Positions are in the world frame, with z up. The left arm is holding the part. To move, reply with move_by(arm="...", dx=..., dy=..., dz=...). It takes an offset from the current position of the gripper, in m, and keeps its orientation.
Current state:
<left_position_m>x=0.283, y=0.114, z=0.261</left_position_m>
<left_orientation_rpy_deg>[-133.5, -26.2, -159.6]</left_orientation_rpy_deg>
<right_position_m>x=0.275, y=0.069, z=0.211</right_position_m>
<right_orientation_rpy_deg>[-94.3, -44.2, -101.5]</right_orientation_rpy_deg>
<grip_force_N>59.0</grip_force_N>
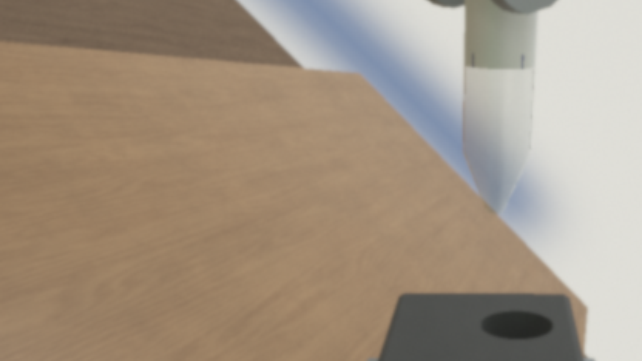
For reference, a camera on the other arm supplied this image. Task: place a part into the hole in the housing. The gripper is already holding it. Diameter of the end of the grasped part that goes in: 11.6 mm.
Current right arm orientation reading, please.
[-94.3, -44.2, -101.5]
